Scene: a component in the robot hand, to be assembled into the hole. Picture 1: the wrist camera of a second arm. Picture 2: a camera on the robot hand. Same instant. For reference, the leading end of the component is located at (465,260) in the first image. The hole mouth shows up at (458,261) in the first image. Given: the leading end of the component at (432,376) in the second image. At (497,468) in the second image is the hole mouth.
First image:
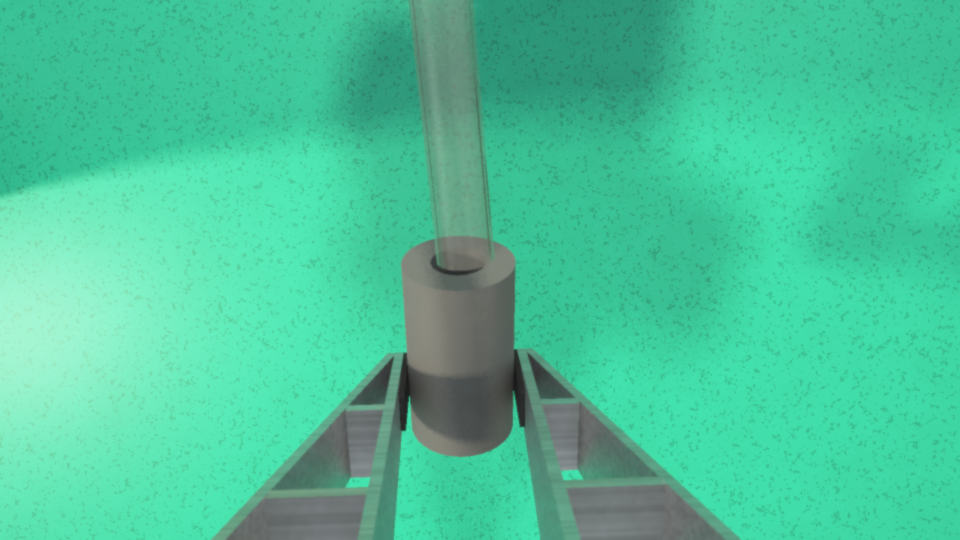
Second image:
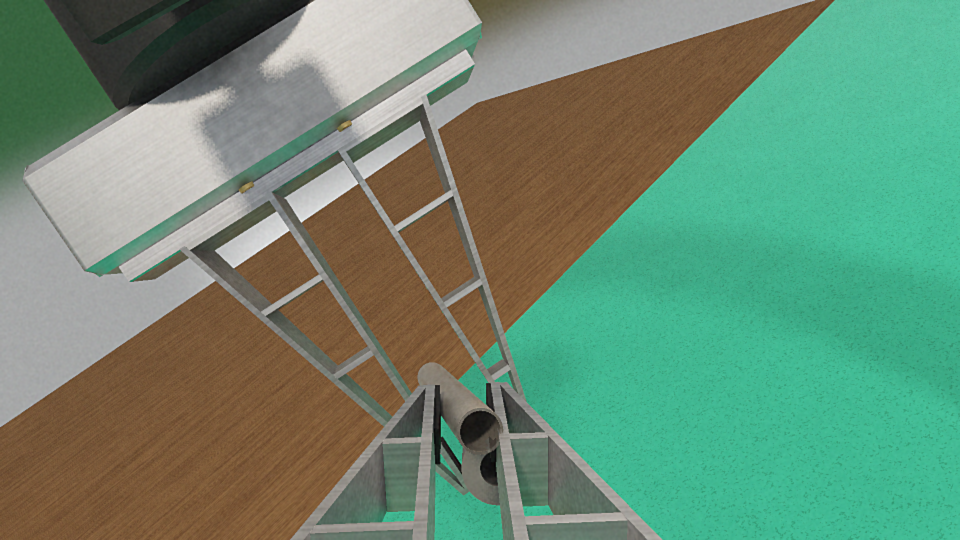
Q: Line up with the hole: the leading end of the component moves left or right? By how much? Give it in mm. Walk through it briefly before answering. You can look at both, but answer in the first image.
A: Leading end at (465,260), hole at (458,261)
Gap along the axis ≈ 17.6 mm
Pushed straight in, it lands at (467,366)
Its miss has a component of 7.2 px right
Scale that way ≈ 6.09 px/mm
Offset = 7.2 / 6.09 = 1.2 mm
=> 1.2 mm left
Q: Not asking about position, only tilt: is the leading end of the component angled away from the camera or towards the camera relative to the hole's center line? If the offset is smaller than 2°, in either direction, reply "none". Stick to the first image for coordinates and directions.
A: Towards
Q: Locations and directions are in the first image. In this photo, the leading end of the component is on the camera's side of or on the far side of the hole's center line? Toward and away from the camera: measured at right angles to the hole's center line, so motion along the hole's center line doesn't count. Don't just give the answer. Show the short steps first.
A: Leading end at (465,260), hole at (458,261)
Gap along the axis ≈ 17.6 mm
Pushed straight in, it lands at (467,366)
Its miss has a component of 103.7 px towards the camera
Scale that way ≈ 3.23 px/mm
Offset = 103.7 / 3.23 = 32.1 mm
=> Camera's side
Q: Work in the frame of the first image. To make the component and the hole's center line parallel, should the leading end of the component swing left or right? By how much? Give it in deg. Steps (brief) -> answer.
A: Leading end at (465,260)
30 mm back along its center line: (443,29)
If it were straight, that would be at (461,34)
The difference has a component of 17.9 px left
At about 8.38 px/mm, that's 17.9 / 8.38 = 2.1 mm
Its rear end leans asin(2.1 / 30) = 4° that way, so its leading end points right
=> 4° left
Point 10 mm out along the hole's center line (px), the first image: (457,211)
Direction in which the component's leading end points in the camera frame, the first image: [0.09, 0.93, 0.35]
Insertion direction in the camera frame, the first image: [0.01, 0.87, 0.49]
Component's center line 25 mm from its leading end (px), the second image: (442,388)
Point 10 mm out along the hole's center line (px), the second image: (499,473)
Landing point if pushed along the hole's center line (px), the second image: (434,375)
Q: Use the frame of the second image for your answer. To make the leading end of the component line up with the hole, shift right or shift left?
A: Right
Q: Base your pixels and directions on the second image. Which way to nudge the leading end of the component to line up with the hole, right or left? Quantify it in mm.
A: 18.3 mm right
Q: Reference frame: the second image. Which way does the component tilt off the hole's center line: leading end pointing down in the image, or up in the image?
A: Up
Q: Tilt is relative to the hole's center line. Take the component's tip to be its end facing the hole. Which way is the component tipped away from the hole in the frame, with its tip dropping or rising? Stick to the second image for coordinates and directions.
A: rising
